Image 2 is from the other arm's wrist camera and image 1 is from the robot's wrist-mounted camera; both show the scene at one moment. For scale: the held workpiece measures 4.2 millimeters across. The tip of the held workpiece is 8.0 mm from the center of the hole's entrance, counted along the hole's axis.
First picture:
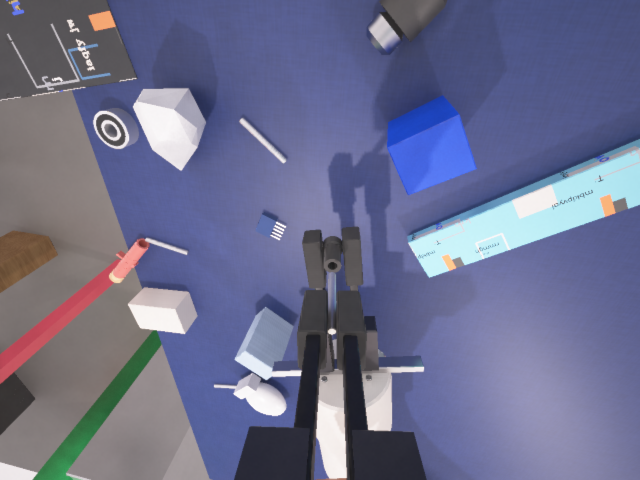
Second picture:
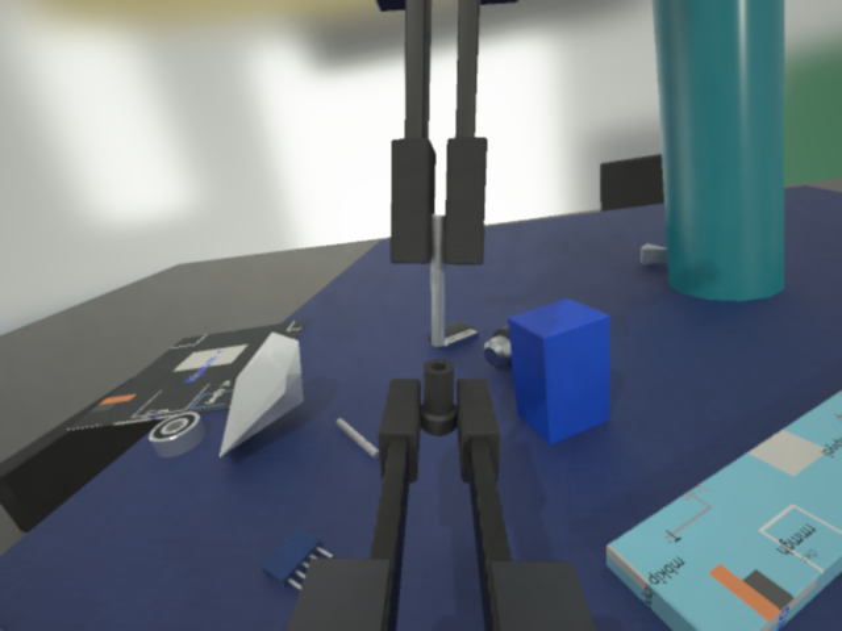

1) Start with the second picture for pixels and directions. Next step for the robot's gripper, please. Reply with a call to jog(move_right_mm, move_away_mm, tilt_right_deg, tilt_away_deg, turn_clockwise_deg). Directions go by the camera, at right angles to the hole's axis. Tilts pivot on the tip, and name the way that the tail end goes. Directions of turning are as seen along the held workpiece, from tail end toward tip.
jog(0.2, 0.1, 0, 0, 0)
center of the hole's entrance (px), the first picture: (332, 266)
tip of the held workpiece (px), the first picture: (332, 274)
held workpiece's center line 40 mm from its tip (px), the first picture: (331, 329)
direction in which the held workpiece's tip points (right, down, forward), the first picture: [0.03, -0.53, 0.85]
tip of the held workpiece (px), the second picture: (437, 344)
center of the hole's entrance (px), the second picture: (438, 366)
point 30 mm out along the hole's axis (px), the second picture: (438, 279)
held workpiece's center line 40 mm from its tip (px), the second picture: (438, 218)
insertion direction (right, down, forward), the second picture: [0.02, 0.92, 0.38]
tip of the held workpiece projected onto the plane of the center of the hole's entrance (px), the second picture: (438, 366)
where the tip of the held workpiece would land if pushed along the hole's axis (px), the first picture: (332, 266)
